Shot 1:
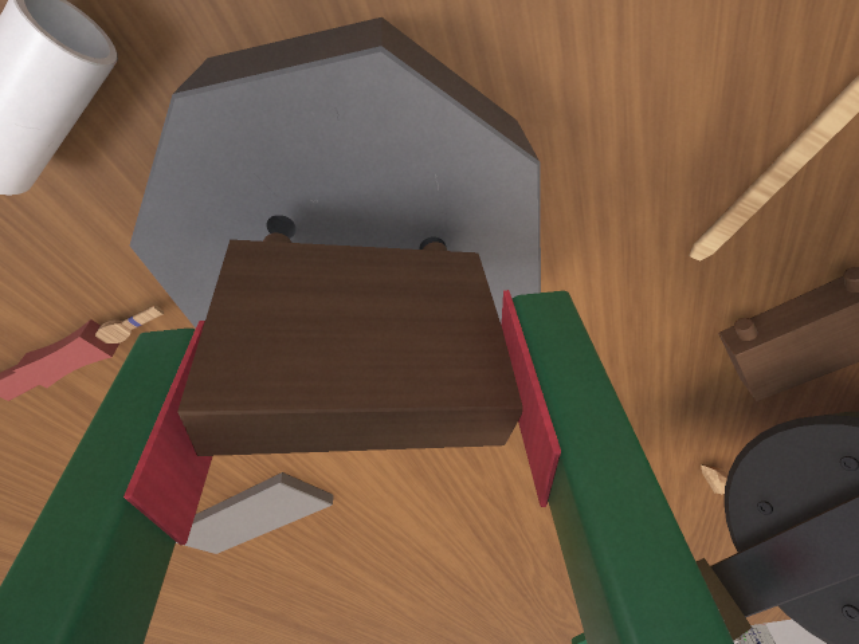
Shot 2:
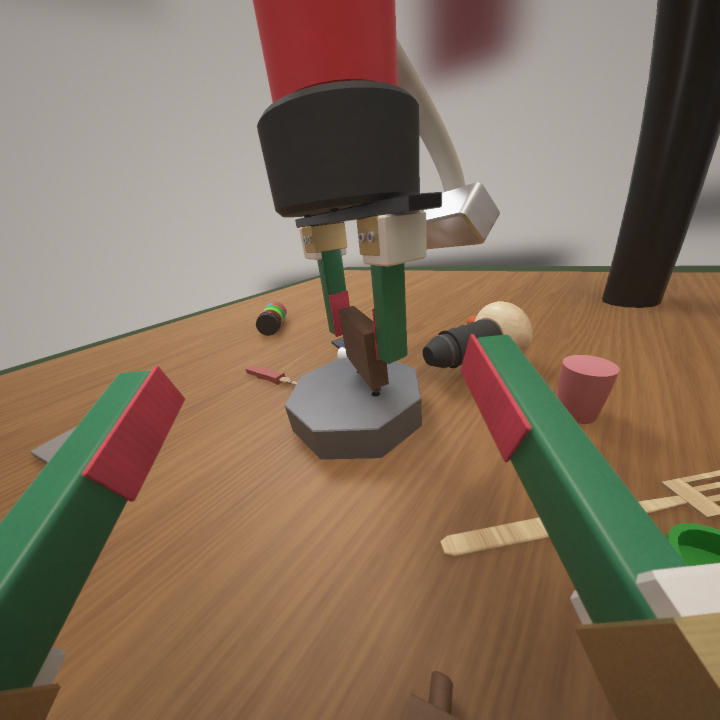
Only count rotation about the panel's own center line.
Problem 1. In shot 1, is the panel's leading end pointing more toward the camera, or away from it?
away

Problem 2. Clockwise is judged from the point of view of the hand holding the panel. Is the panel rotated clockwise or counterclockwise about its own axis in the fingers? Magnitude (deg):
12.5° clockwise

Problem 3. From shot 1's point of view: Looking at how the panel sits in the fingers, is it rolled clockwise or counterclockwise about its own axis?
clockwise
